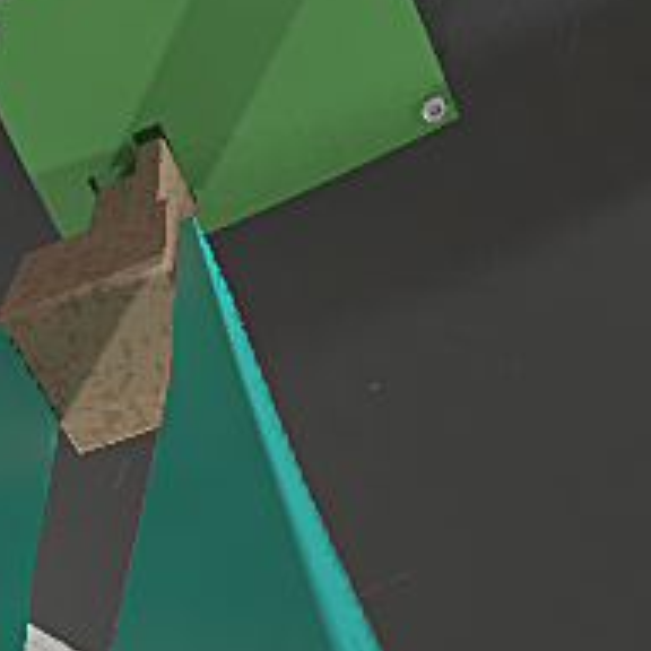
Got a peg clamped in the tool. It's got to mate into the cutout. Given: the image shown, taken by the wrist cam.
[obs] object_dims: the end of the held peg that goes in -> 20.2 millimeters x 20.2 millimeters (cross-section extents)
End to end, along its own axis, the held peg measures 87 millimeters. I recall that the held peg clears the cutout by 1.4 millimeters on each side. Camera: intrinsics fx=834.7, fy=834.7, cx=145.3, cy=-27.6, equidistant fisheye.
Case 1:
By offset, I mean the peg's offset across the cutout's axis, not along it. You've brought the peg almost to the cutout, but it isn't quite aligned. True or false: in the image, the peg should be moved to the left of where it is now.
True
